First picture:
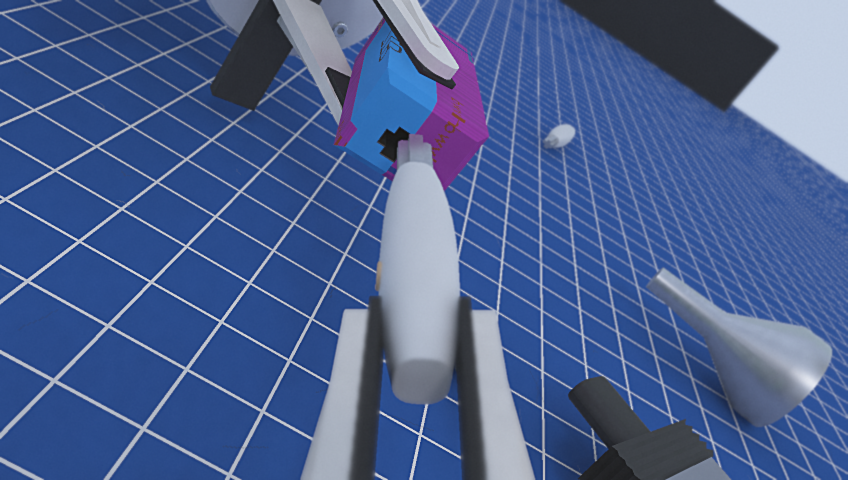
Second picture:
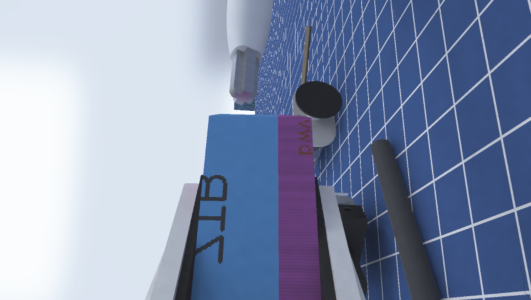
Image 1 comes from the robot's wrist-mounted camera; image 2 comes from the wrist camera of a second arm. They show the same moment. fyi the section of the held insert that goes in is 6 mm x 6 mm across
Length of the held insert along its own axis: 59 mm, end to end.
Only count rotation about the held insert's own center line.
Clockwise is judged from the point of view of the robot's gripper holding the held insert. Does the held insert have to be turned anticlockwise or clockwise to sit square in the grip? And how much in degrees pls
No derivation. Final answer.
Anticlockwise, 7 deg
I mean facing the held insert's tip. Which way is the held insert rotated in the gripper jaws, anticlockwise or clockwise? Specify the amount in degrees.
Anticlockwise, 7 deg
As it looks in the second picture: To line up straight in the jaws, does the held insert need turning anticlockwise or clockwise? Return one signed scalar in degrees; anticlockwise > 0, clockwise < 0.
-7
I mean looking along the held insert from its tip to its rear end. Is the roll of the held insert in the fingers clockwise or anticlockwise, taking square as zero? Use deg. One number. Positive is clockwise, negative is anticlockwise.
-7
